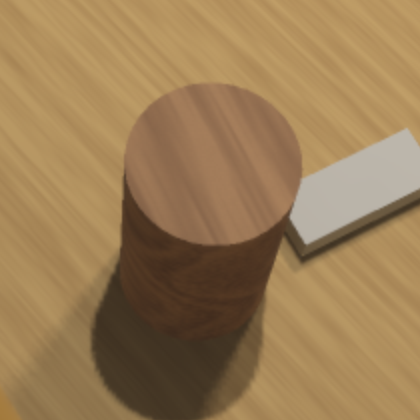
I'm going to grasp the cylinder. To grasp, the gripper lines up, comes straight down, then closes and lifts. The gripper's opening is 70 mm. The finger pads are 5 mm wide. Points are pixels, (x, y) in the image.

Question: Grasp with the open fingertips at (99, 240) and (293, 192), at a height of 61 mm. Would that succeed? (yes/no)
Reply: yes
